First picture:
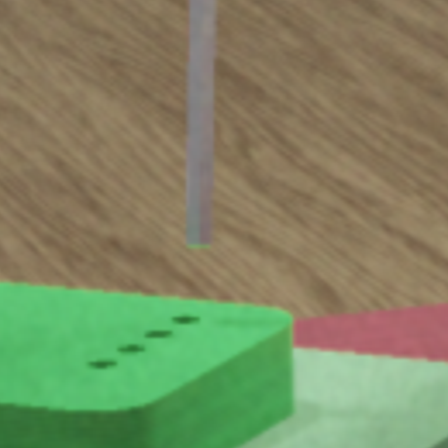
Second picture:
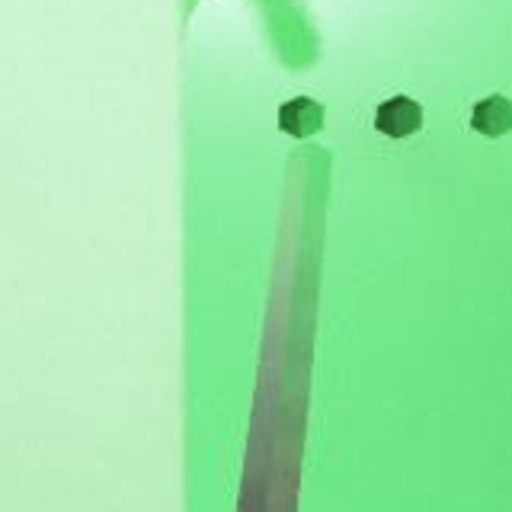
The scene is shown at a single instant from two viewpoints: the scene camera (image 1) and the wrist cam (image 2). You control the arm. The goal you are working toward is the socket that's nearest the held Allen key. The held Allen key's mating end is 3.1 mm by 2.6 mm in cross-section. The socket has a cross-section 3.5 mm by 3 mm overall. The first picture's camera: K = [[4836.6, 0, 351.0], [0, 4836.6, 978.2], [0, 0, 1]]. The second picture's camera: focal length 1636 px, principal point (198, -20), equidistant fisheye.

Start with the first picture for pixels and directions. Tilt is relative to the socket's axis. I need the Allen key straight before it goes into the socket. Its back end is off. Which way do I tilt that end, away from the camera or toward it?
Toward the camera.
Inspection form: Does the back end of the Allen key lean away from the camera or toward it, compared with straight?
The back end leans 6.1° away from the camera.
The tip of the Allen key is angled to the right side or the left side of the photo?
It is angled to the left side.
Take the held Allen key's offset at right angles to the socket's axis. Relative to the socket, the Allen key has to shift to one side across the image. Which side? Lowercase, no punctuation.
left
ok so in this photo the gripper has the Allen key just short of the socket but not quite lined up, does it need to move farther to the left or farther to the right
farther to the left
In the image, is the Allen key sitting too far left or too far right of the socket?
Right
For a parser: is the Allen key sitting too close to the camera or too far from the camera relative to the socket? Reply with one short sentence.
It is too close to the camera.
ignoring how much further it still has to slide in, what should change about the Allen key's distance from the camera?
make it farther
